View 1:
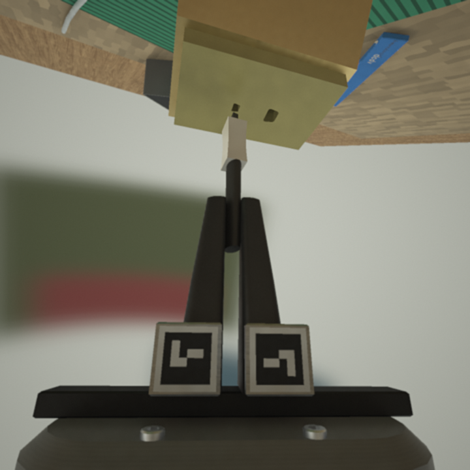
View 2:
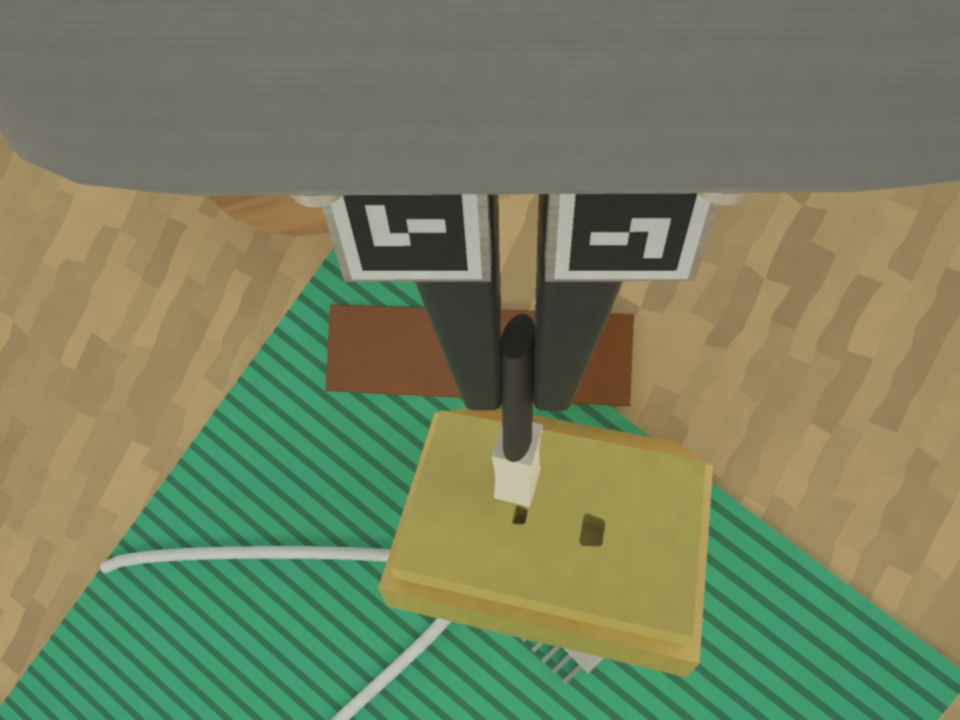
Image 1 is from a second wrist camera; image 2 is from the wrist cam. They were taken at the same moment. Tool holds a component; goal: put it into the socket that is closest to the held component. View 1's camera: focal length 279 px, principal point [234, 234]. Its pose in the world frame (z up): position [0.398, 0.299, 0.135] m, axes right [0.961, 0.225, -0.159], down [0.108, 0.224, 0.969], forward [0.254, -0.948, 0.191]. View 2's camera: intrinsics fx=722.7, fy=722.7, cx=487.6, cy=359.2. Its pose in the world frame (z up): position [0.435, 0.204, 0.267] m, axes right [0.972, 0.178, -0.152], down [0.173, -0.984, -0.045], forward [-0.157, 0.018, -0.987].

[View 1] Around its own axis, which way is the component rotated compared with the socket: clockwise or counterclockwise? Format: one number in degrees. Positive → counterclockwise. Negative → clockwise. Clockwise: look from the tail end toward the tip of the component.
-2

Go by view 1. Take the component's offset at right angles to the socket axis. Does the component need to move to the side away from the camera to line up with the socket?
Yes

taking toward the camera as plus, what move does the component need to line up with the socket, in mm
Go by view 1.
-2 mm

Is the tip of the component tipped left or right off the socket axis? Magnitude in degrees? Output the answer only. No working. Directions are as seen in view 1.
0°
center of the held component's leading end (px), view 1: [234, 116]
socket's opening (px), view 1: [235, 107]
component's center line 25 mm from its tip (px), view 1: [233, 168]
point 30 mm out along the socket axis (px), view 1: [234, 167]
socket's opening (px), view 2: [520, 515]
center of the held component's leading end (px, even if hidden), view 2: [517, 493]
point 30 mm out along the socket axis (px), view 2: [521, 453]
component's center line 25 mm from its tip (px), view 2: [517, 438]
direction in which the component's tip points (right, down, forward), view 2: [0.03, 0.57, 0.82]
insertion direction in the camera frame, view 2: [0.03, 0.57, 0.82]
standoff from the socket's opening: 7 mm
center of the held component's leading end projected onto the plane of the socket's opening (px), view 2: [517, 506]
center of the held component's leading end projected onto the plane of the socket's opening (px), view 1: [234, 103]
